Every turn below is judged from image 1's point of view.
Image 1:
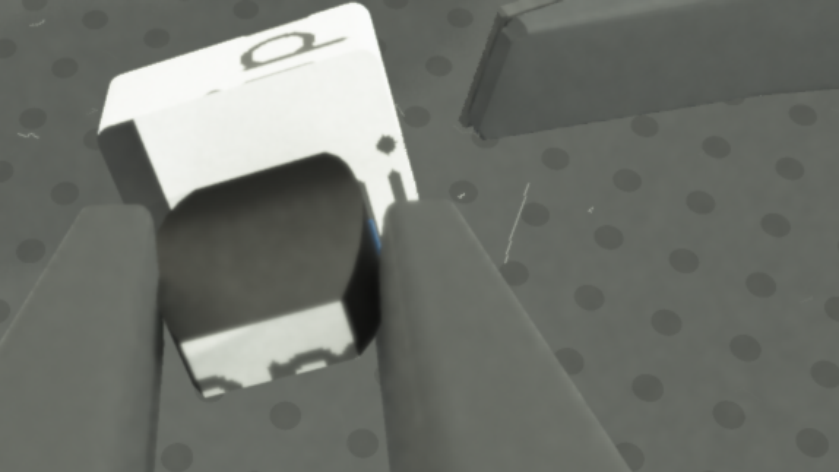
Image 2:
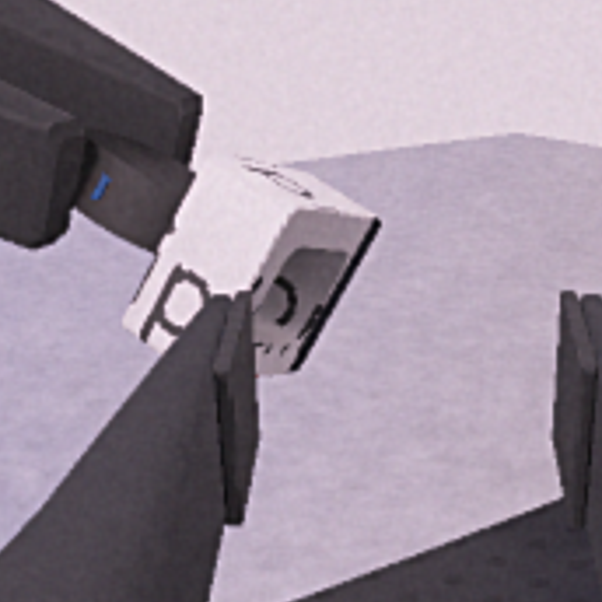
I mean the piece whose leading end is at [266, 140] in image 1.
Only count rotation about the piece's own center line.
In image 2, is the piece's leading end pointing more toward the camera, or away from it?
toward
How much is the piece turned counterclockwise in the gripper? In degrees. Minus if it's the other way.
17
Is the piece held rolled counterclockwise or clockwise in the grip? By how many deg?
counterclockwise, 17°
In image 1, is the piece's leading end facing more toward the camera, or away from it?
away
